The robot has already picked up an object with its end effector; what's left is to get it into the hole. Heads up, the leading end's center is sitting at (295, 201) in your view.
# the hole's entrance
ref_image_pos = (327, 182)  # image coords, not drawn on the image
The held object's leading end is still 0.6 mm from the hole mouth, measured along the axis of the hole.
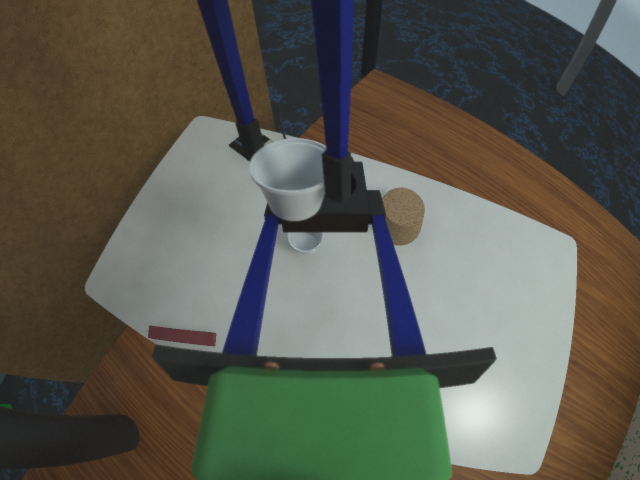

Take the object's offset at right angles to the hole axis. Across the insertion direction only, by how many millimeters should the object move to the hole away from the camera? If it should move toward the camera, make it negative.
+15.3 mm
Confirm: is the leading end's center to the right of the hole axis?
No
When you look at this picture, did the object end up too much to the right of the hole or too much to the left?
left
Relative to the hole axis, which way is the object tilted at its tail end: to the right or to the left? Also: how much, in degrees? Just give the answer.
Right, 2°
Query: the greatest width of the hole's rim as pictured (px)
58 px
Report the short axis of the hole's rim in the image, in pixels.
38 px
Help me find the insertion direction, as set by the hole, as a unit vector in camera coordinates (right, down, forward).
[0.04, 0.65, 0.76]
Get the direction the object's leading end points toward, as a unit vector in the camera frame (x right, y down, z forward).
[0.01, 0.64, 0.77]
